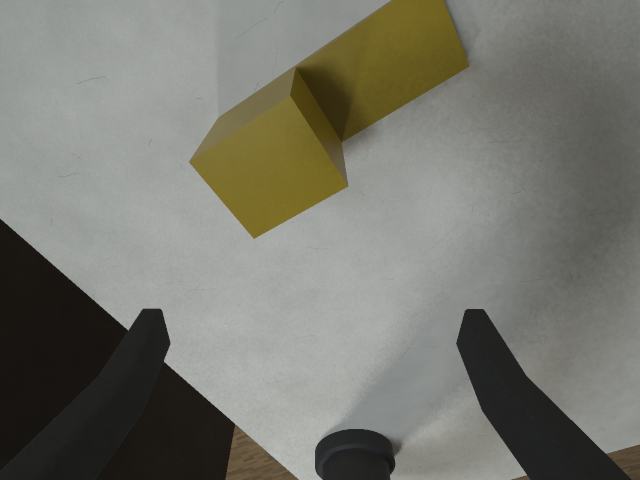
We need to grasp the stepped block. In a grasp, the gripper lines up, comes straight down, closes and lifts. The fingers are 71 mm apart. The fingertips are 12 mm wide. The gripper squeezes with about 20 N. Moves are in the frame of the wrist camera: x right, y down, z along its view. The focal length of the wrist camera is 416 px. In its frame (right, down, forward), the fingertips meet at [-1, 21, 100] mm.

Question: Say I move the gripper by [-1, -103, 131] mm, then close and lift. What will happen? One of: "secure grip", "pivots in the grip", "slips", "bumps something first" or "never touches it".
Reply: slips

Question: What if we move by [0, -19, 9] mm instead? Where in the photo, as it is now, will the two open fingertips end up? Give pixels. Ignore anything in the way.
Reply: [179, 248] and [449, 249]

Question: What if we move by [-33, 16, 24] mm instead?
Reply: [85, 364] and [322, 364]

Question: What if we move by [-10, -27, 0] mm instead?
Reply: [125, 216] and [419, 217]

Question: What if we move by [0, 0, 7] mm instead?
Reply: [176, 321] and [451, 321]
